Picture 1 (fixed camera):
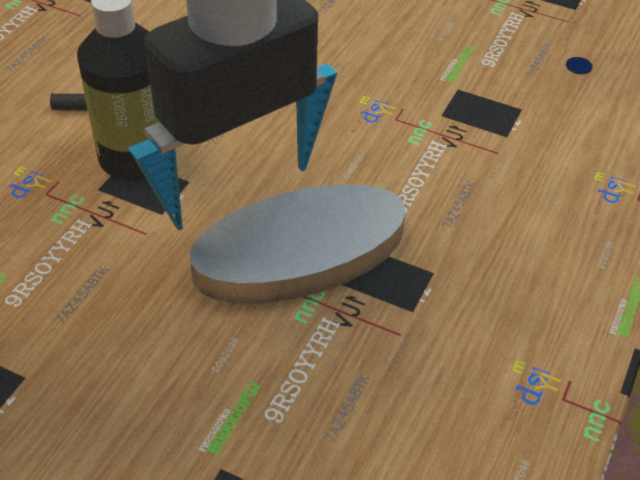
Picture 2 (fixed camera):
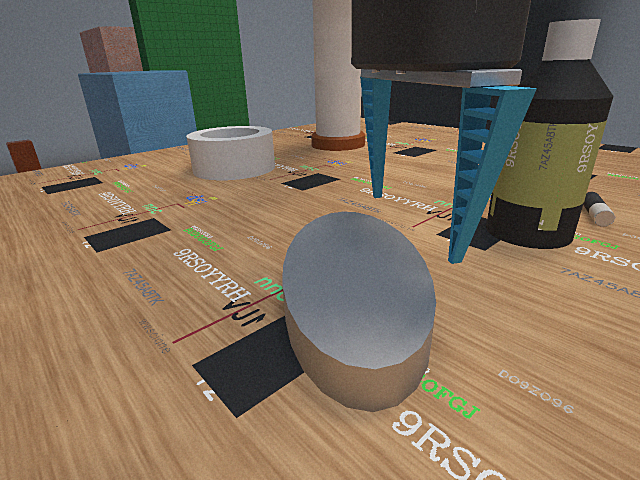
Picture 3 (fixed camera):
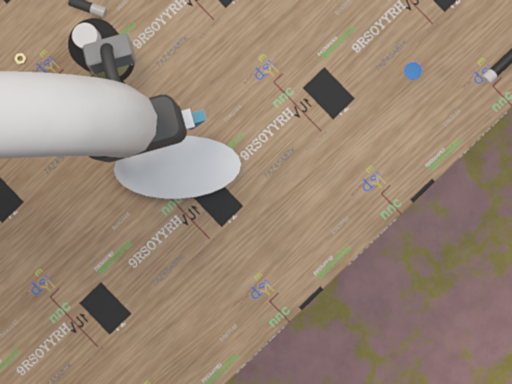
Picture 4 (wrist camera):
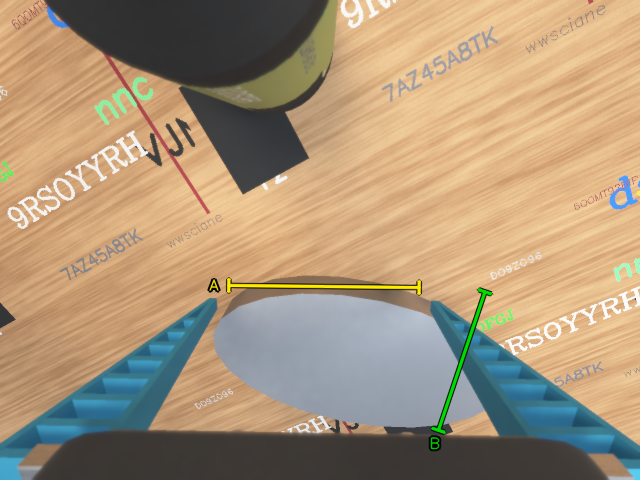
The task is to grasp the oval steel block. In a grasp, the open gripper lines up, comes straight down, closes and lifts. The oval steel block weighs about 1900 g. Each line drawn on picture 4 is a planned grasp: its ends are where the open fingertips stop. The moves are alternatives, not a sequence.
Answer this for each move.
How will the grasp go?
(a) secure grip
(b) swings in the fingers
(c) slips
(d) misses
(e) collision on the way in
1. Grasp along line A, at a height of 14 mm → c
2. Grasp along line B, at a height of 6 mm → c
